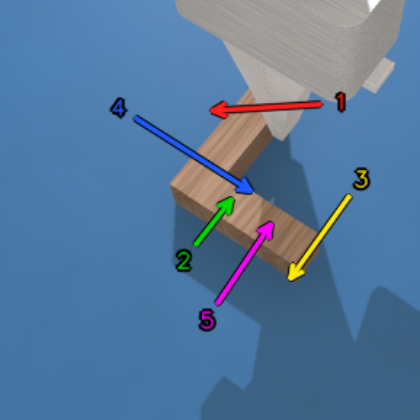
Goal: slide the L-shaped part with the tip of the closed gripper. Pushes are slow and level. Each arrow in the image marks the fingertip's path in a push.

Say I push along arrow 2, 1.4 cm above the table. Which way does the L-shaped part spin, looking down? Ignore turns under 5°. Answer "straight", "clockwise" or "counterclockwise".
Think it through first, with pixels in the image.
The push goes from [196, 244] to [231, 199].
In the image, it goes mostly up.
The center of mass is at [244, 182].
The push's line passes through the center of mass.
Pushing up, through the center of mass, slides it with almost no turn.
Answer: straight
